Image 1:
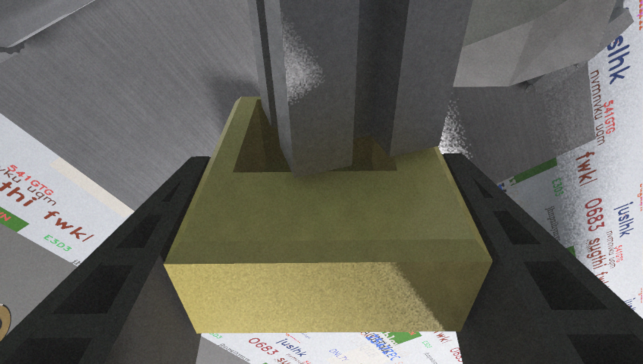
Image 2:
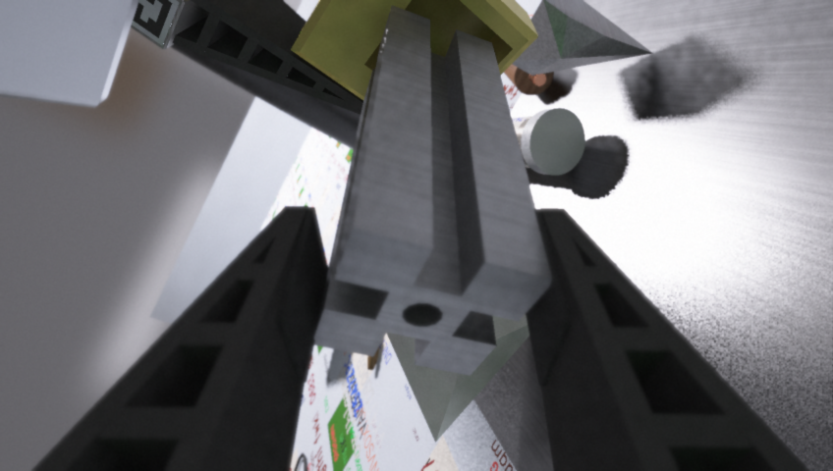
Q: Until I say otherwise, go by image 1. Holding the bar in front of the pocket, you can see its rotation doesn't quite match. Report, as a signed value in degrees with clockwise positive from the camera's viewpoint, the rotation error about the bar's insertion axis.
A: -19.0 degrees
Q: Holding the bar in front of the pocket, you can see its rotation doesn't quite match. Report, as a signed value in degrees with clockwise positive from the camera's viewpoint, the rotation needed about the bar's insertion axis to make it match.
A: +19.0 degrees
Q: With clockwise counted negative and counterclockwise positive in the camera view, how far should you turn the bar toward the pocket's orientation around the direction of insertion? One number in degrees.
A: -19.0°
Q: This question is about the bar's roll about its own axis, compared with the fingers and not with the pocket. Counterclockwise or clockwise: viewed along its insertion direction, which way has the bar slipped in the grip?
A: It has slipped clockwise in the grip.
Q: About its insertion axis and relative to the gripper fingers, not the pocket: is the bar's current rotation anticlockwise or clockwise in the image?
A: clockwise
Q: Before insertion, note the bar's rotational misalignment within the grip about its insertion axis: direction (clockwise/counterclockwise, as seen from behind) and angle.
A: Clockwise, 19.7°
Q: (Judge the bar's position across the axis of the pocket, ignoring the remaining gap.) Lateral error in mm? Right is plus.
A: 5.8 mm
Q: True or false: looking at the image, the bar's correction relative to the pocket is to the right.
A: False
